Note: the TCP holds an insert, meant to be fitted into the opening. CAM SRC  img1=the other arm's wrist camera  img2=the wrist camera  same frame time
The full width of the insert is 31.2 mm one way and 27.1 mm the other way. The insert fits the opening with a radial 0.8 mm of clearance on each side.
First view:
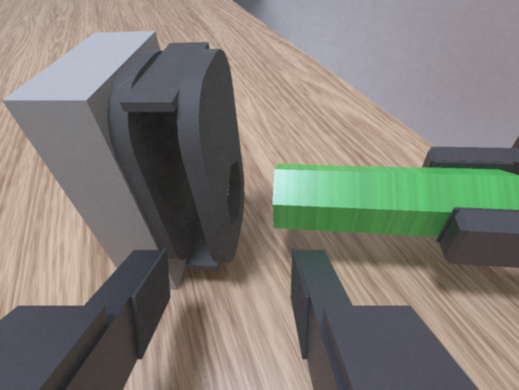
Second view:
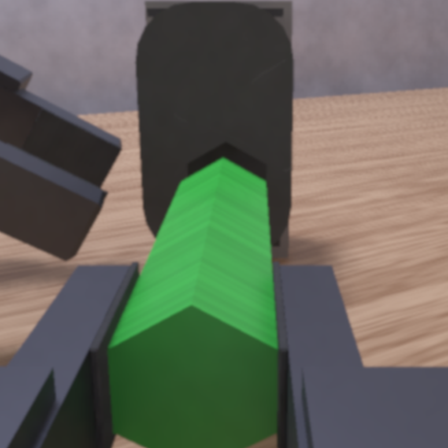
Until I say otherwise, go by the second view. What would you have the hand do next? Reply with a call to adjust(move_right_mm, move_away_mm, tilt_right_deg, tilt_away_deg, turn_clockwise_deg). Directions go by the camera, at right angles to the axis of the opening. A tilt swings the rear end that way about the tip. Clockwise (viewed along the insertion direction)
adjust(0.0, -0.3, 0, 0, 0)
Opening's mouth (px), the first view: (235, 193)
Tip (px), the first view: (275, 195)
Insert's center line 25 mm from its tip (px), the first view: (330, 197)
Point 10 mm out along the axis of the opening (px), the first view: (255, 193)
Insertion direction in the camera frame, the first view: [-0.99, -0.04, 0.13]
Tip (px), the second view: (223, 204)
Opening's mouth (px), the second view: (226, 187)
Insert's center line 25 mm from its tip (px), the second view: (219, 232)
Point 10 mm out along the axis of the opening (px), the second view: (225, 195)
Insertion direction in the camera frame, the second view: [0.00, -0.25, 0.97]
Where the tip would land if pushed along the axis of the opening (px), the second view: (226, 188)
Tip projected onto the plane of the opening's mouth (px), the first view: (235, 193)
